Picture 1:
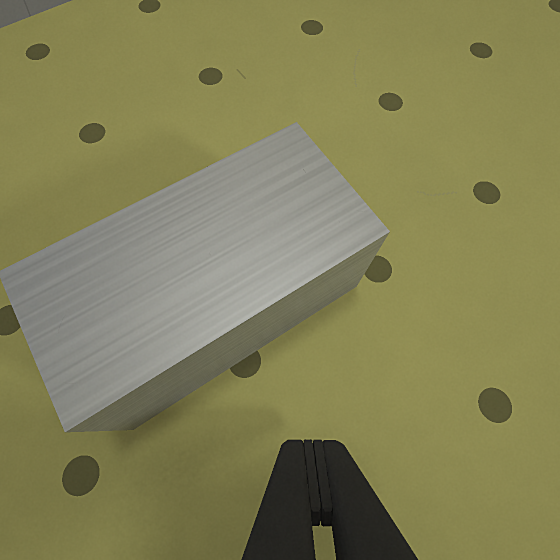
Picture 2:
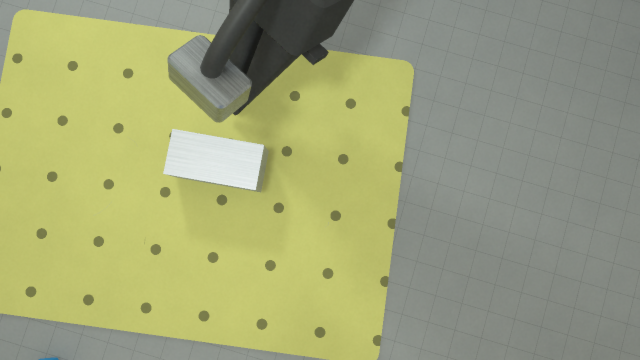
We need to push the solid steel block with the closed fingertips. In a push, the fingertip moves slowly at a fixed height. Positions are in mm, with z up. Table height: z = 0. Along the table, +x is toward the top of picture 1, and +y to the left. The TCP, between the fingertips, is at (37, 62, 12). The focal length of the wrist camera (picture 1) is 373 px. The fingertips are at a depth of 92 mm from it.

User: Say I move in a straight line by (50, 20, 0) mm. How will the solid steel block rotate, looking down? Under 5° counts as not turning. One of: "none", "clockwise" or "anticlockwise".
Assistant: anticlockwise

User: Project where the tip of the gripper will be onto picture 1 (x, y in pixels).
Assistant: (237, 261)

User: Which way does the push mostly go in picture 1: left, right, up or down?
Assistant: up
